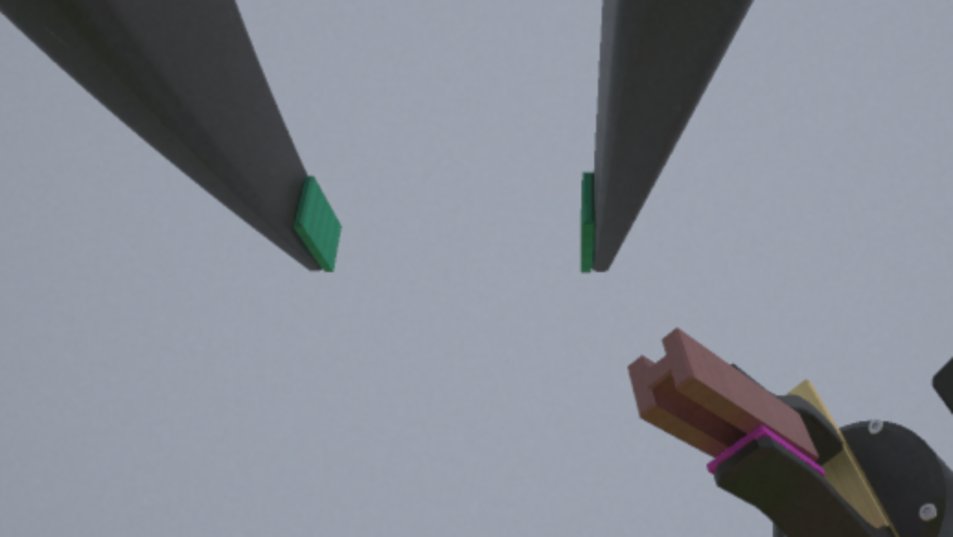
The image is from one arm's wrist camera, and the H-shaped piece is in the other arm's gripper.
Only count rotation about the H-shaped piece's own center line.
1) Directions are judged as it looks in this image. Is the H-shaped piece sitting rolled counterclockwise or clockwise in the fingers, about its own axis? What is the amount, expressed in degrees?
3° clockwise
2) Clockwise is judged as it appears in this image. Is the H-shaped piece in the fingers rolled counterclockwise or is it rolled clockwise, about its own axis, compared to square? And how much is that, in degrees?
3° clockwise
